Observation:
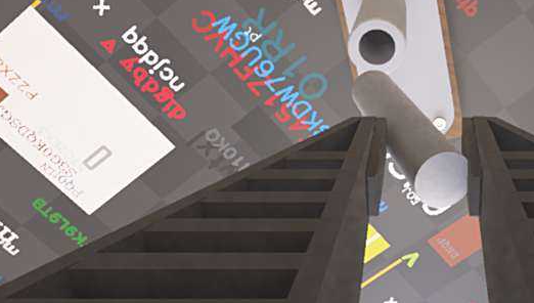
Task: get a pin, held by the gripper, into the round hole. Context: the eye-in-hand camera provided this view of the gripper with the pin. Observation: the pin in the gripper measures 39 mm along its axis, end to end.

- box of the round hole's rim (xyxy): [358, 29, 395, 65]
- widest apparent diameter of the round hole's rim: 37 px
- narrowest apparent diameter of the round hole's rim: 36 px
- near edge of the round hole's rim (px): x=380, y=29
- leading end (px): x=372, y=90

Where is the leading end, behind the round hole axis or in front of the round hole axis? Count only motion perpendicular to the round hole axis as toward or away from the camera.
behind

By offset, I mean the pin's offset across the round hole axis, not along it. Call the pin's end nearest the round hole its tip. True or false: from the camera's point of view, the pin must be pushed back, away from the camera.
False
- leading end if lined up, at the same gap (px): x=371, y=78
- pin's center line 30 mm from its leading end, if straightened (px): x=361, y=158
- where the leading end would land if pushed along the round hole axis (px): x=378, y=57

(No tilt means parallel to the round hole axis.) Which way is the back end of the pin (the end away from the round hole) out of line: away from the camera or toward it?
Toward it
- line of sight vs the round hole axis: 15 deg
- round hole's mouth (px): x=377, y=47

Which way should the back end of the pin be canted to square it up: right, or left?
It should be canted left.

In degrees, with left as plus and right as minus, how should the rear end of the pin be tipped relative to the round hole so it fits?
+17°
